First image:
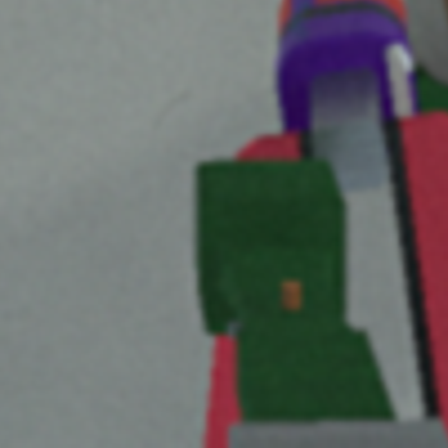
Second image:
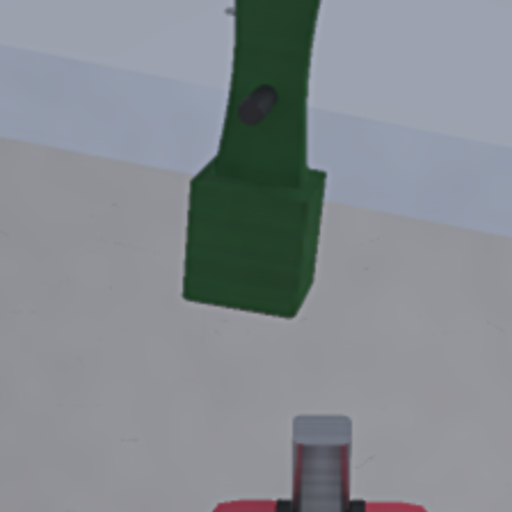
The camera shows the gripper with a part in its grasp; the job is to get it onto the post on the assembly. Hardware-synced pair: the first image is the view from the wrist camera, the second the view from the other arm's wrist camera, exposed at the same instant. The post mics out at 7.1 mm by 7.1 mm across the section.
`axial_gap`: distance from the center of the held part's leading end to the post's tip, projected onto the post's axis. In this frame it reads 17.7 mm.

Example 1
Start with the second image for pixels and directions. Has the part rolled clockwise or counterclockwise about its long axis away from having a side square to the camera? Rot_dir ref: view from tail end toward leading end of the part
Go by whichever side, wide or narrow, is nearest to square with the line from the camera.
Clockwise
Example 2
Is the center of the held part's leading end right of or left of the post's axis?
Left
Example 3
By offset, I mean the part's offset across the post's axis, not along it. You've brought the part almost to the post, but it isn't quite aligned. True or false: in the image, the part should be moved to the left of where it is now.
False
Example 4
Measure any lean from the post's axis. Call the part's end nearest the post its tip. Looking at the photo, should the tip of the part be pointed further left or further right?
It should be pointed further right.
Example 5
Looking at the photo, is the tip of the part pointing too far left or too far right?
It's pointing too far left.
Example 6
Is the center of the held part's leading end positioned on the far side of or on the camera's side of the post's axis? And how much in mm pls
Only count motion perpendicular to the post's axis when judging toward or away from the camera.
0.6 mm to the far side
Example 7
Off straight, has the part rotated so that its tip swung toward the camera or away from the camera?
Toward the camera
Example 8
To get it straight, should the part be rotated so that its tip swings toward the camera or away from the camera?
Away from the camera
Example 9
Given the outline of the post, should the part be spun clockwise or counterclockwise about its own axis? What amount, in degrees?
9° counterclockwise
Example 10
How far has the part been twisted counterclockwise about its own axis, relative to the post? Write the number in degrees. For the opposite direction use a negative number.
-9
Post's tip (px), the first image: (350, 157)
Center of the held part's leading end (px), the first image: (263, 225)
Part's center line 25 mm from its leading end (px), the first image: (286, 310)
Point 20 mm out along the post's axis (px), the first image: (353, 224)
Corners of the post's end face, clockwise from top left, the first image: (309, 128), (380, 119), (389, 186), (320, 195)
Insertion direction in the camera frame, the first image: [-0.07, -0.43, 0.90]
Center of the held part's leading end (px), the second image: (249, 290)
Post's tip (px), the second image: (322, 429)
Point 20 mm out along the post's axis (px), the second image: (324, 274)
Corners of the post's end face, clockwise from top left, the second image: (293, 414), (351, 415), (352, 444), (291, 443)
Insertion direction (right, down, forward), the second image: [-0.03, 0.87, 0.49]
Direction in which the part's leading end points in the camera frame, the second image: [-0.13, 0.88, 0.46]
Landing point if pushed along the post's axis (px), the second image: (252, 426)
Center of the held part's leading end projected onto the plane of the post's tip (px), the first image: (266, 165)
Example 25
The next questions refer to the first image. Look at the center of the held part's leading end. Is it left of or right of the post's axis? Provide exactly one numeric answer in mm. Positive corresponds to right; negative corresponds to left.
-8.3
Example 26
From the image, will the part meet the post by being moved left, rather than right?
No
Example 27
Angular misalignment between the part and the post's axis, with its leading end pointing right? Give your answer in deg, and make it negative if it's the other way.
-6
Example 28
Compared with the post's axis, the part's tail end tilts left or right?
Right
